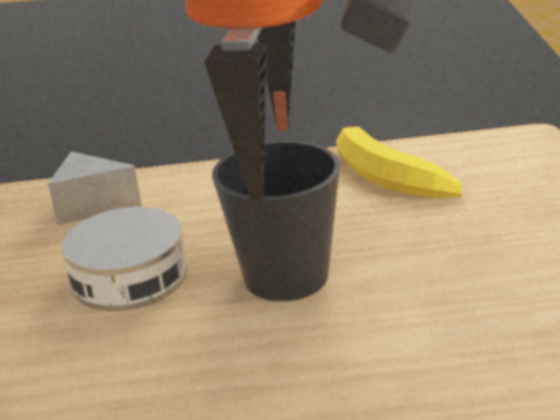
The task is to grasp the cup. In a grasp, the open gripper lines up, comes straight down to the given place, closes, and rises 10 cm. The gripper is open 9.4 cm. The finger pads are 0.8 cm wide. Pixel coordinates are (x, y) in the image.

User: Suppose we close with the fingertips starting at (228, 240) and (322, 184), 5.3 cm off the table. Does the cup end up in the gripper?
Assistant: Yes
